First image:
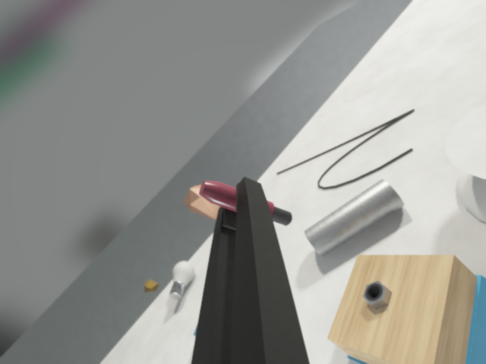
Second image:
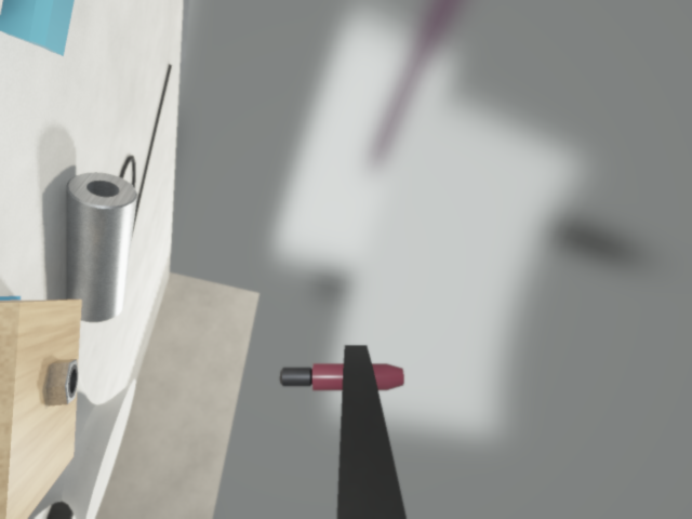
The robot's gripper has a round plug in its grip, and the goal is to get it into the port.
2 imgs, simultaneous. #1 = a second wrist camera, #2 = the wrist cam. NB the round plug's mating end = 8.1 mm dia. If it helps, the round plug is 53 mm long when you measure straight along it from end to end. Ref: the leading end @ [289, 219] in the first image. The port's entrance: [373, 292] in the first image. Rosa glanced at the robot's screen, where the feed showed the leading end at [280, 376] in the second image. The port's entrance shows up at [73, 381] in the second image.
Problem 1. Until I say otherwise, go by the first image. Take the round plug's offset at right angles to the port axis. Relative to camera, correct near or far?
Far
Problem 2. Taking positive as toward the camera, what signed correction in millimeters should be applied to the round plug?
-4.2 mm
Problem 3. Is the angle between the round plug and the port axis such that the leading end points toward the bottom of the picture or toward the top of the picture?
up
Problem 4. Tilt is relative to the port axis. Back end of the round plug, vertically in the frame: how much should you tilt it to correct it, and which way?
18°, up
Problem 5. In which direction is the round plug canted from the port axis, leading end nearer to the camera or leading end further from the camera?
further
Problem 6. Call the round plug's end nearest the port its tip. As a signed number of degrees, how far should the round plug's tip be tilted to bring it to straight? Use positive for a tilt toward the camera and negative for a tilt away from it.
+10°
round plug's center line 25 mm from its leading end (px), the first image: [250, 205]
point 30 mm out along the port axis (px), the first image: [341, 264]
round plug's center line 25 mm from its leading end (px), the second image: [338, 376]
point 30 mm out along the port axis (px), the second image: [162, 375]
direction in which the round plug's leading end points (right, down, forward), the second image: [-1.00, 0.00, 0.00]
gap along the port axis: 0.0769 m
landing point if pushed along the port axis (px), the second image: [71, 392]
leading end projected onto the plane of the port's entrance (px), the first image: [378, 295]
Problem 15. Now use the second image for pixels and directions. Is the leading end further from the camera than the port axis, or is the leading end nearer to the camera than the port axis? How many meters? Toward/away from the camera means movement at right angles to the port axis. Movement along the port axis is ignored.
0.0010 m nearer
